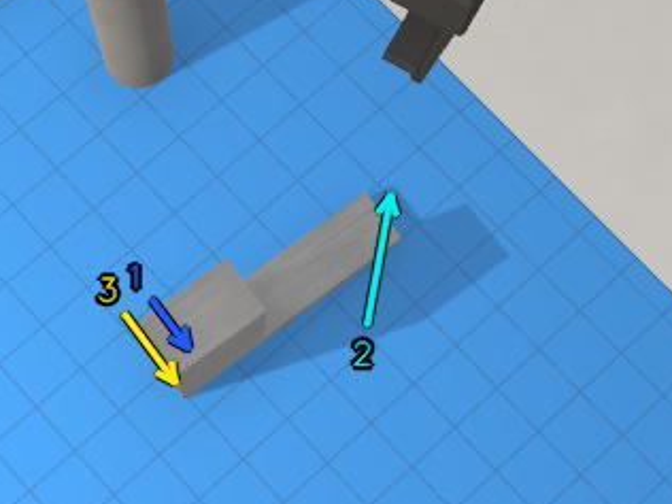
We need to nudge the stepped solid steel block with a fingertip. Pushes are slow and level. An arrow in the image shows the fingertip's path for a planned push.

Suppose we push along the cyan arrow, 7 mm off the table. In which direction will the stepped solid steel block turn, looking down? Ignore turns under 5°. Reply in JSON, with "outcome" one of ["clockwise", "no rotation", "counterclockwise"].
{"outcome": "counterclockwise"}
